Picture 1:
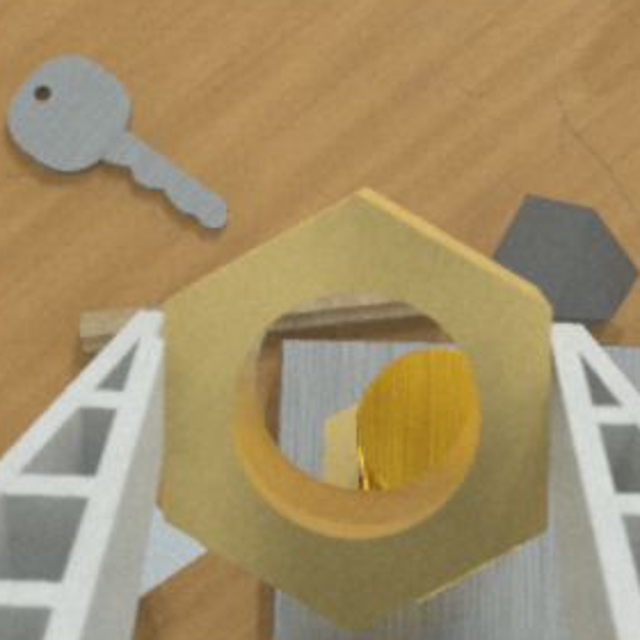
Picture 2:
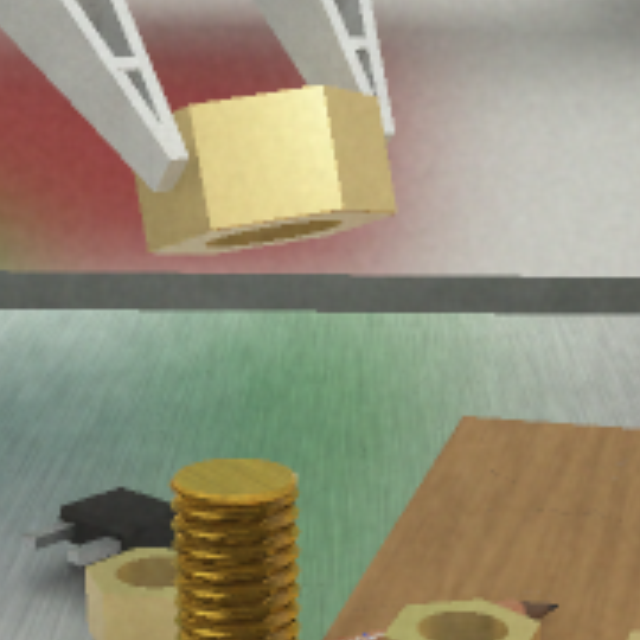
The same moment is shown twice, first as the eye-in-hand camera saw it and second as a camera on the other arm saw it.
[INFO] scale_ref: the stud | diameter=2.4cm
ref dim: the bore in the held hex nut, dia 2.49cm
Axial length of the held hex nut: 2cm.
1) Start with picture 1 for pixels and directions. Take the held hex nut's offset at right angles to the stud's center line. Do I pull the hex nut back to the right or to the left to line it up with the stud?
right
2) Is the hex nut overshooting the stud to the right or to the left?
left
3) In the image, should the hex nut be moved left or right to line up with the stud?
Right
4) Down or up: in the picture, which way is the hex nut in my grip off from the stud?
down
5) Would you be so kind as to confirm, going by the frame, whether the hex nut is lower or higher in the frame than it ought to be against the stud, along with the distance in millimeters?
Lower, 0.6 mm
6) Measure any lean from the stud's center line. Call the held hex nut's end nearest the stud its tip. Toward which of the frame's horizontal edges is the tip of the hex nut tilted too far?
Toward the top edge
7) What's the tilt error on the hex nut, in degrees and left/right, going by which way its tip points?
2° right
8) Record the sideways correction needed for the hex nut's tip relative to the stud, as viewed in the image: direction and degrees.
Left, 2°
